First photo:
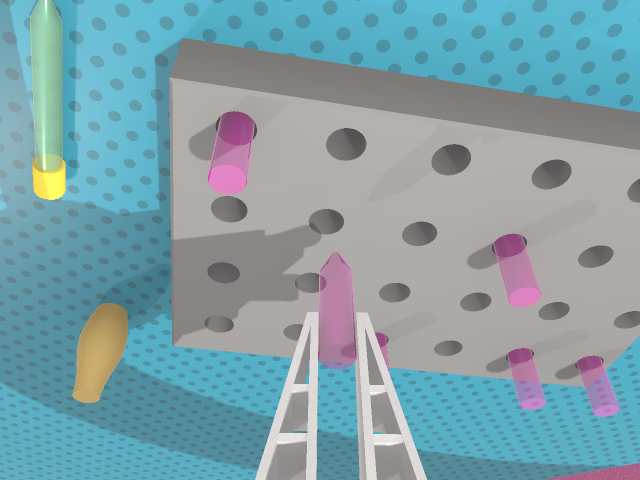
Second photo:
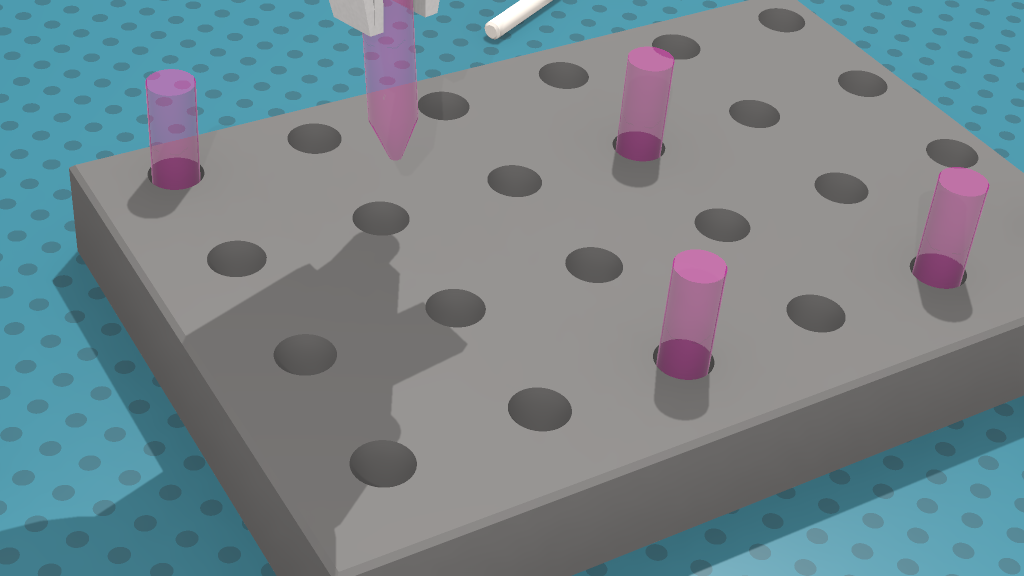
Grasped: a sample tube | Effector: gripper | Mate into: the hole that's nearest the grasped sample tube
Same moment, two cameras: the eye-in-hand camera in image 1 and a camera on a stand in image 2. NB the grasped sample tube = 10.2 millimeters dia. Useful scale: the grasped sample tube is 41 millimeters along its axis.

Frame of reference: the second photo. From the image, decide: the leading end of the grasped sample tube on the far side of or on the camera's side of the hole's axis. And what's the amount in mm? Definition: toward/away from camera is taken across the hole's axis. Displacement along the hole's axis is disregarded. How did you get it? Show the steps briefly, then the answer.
The second photo: tip at (395, 157), hole at (381, 218)
The first photo: tip at (335, 255), hole at (326, 222)
Let g be the gap along the axis, d the offset away from the second photo's camera, and s the offset to the right in the second photo
s ≈ 2.6 mm
In the second photo it looks 12.5 mm out along the axis: 0.8 g + 0.6 d = 12.5
In the first photo it looks 10.6 mm out along the axis: 0.7 g - 0.56 d + 0.45 s = 10.6
Solving: g = 14.6 mm, d = 1.4 mm
=> Far side, 1.4 mm
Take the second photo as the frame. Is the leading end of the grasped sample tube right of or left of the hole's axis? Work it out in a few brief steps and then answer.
Tip at (395, 157), hole at (381, 218)
Gap along the axis ≈ 14.6 mm
Pushed straight in, it lands at (393, 214)
Its miss has a component of 12.4 px right
Scale that way ≈ 4.79 px/mm
Offset = 12.4 / 4.79 = 2.6 mm
=> Right
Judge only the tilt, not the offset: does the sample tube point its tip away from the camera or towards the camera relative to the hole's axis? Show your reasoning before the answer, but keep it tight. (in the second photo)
Tip at (395, 157)
30 mm back along its center line: (387, 22)
If it were straight, that would be at (400, 29)
The difference has a component of 7.6 px away from the camera
At about 2.64 px/mm, that's 7.6 / 2.64 = 2.9 mm
Its back end leans asin(2.9 / 30) = 6° that way, so its tip points towards the camera
=> Towards
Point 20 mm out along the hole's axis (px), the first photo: (326, 266)
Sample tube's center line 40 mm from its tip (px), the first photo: (337, 352)
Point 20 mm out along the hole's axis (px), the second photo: (383, 138)
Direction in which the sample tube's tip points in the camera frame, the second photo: [0.01, 0.83, 0.55]
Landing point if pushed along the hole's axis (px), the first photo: (334, 223)
